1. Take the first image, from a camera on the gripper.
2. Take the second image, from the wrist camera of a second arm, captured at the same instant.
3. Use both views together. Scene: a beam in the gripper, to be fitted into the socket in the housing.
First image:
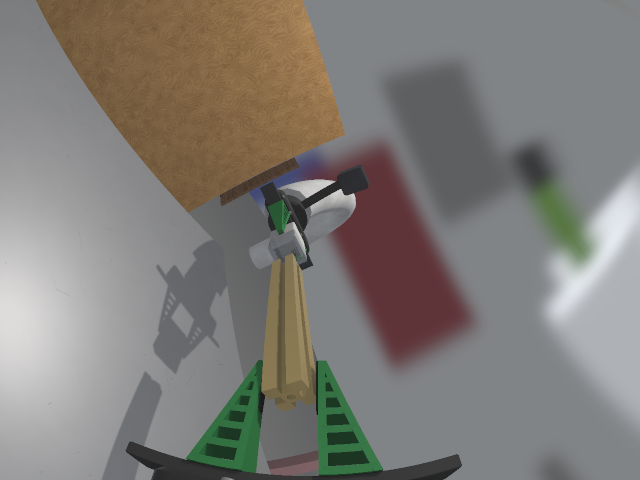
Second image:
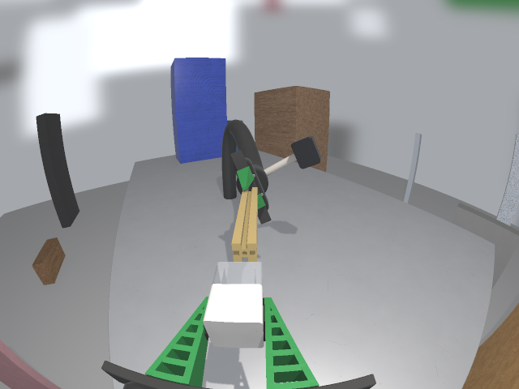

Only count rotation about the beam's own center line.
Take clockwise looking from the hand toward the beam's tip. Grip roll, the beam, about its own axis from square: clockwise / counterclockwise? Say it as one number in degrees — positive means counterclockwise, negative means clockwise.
+21

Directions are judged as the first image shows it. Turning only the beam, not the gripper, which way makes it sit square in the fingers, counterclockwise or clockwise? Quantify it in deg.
21 degrees clockwise
